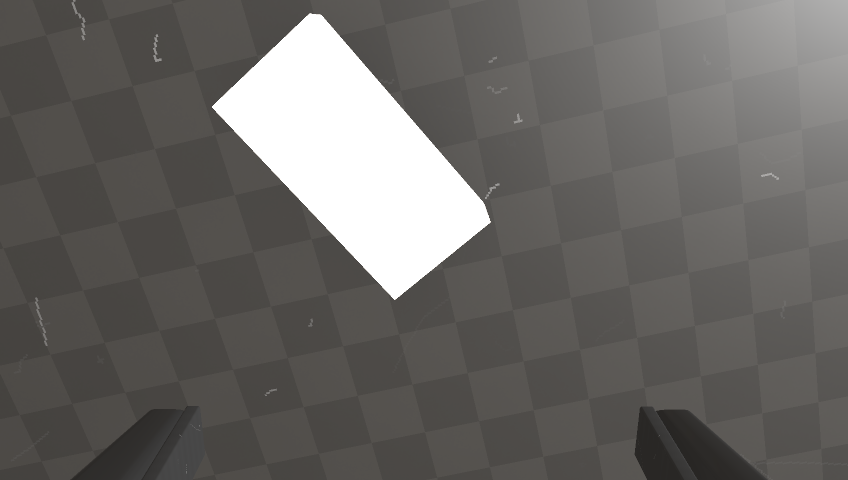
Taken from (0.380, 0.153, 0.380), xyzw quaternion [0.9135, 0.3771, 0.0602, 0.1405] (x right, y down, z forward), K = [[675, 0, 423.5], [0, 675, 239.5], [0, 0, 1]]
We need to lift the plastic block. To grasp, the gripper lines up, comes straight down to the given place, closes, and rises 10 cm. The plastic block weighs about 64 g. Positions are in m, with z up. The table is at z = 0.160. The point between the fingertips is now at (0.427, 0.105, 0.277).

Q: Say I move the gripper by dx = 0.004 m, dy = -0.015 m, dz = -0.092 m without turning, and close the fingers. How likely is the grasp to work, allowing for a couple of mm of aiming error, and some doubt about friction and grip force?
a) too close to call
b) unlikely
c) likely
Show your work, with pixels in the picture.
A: Open fingertips: (273, 300) and (518, 300)
Their height above the table: 0.025 m
Way in: clear.
Between the pads: nothing. They close 0.002 m short of it.
Answer: b

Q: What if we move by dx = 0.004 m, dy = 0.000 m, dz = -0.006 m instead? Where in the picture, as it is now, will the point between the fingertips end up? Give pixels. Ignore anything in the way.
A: (436, 426)
